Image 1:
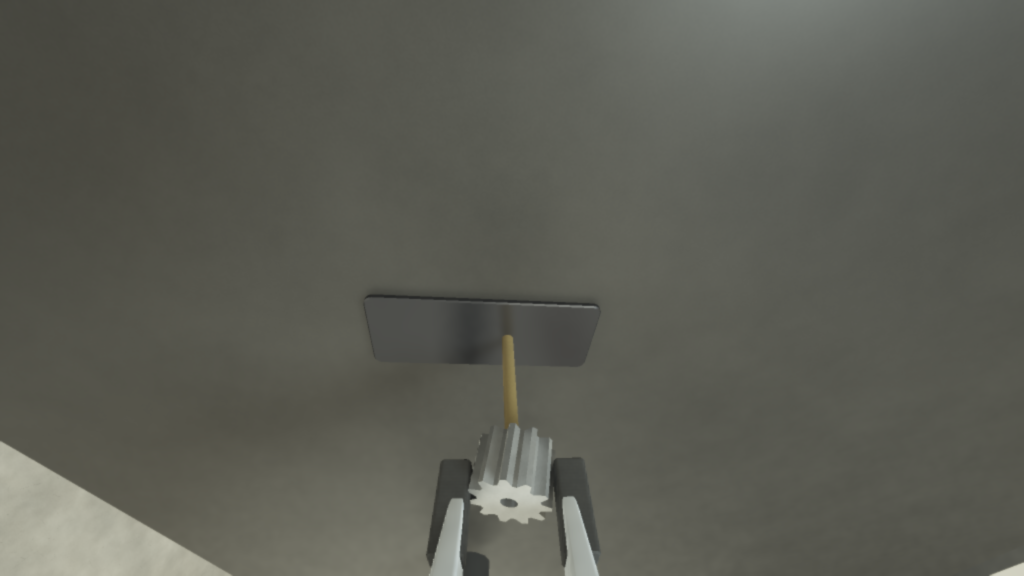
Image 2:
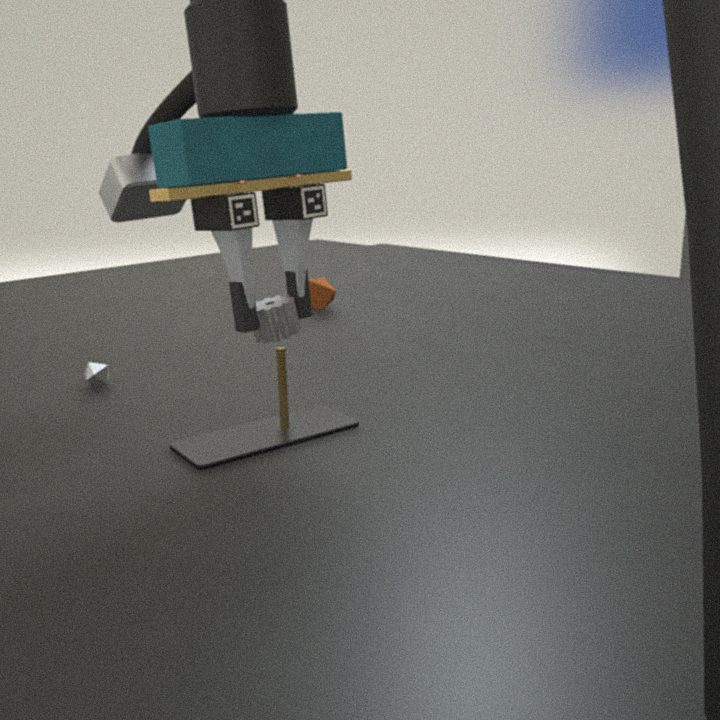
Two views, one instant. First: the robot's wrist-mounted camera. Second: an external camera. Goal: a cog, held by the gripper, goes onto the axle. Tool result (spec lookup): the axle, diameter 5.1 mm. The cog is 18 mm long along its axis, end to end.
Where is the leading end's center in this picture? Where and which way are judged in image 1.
(517, 446)
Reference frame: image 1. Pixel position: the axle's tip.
(511, 434)
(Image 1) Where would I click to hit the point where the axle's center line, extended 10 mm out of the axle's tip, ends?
(513, 461)
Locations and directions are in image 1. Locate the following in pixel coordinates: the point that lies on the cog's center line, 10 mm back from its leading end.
(512, 475)
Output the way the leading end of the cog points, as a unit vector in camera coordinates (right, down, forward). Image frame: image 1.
[0.15, -0.57, 0.81]
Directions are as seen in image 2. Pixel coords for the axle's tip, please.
(280, 348)
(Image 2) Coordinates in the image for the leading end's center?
(278, 334)
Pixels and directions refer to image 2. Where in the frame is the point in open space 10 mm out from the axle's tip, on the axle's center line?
(279, 330)
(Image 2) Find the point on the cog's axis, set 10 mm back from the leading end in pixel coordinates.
(273, 317)
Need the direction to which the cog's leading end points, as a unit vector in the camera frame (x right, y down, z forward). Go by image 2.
[0.21, 0.91, 0.35]
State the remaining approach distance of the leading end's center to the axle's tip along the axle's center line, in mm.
6.6 mm
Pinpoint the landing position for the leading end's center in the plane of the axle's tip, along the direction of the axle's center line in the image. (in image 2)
(279, 346)
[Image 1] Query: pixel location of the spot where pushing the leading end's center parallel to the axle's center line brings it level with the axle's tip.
(516, 428)
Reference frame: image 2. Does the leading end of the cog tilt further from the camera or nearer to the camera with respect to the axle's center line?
Further
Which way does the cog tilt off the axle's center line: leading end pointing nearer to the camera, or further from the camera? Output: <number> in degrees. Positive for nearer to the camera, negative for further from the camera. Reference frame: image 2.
-3
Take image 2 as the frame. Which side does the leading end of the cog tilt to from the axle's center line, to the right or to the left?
Right
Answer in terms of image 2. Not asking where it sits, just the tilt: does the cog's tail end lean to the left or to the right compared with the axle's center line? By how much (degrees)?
Left, 11°
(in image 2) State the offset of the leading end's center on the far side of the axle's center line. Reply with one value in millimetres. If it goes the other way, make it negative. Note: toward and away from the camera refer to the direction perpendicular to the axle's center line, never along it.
+3.9
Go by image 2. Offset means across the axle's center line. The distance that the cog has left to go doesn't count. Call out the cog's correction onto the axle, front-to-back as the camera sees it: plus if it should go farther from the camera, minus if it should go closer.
-3.9 mm
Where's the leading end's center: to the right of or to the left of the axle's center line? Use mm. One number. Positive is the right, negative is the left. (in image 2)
-0.8
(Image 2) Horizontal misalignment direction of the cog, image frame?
left
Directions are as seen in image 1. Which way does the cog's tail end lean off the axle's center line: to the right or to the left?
Left
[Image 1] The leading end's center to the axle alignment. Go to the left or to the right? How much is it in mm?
Left, 1.7 mm
